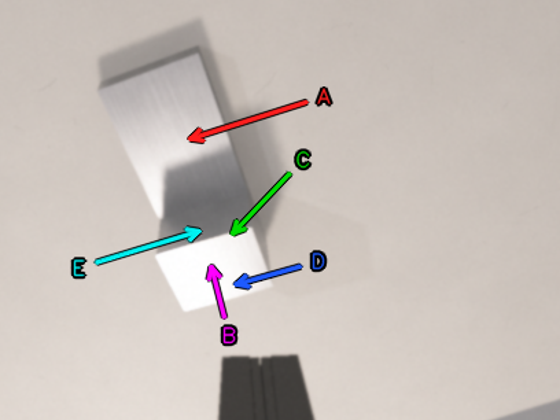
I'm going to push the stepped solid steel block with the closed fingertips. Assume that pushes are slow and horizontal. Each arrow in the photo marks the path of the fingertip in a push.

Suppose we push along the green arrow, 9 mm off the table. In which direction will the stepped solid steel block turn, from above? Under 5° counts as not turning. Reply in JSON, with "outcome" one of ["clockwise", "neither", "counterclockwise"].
{"outcome": "clockwise"}
